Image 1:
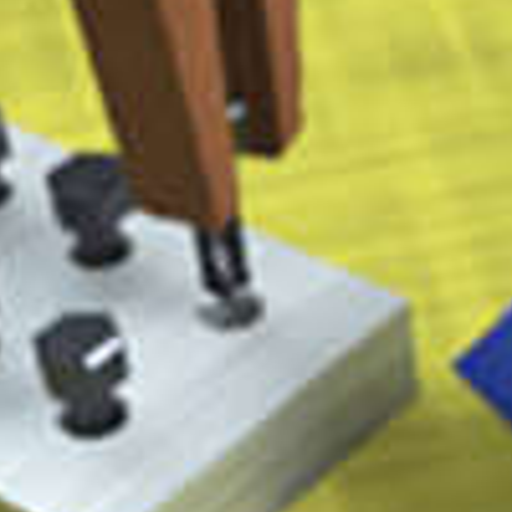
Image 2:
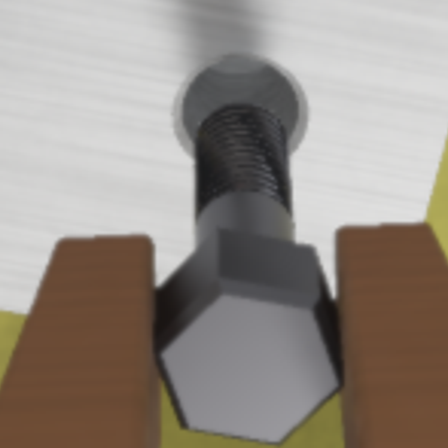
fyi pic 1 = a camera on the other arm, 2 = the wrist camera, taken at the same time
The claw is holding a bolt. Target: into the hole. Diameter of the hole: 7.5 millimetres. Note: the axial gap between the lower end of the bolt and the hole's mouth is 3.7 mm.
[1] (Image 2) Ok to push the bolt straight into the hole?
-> Yes. It's lined up and straight, so guide it straight in.
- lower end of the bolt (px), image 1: (226, 284)
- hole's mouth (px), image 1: (231, 308)
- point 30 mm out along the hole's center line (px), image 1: (196, 95)
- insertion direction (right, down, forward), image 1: [0.11, 0.75, 0.66]
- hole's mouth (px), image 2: (240, 115)
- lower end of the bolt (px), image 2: (241, 142)
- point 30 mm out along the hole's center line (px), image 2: (250, 381)
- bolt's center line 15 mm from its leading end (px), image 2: (246, 267)
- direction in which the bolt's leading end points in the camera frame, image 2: [-0.03, -0.34, 0.94]
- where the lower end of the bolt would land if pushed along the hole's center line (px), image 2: (240, 115)
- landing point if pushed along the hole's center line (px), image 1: (230, 308)
